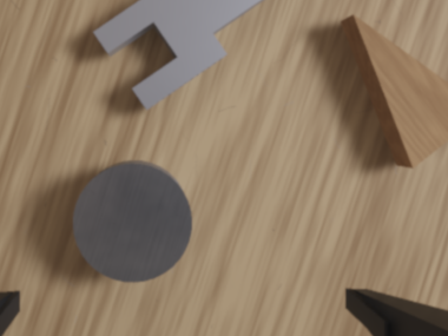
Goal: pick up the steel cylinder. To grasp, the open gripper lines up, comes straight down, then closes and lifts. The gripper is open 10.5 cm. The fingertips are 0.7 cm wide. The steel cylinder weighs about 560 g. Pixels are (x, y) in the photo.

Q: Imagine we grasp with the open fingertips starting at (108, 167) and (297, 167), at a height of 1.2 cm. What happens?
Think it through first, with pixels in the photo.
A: Way in: a finger hits the steel cylinder at (106, 169).
Answer: A finger hits the steel cylinder on the way in.
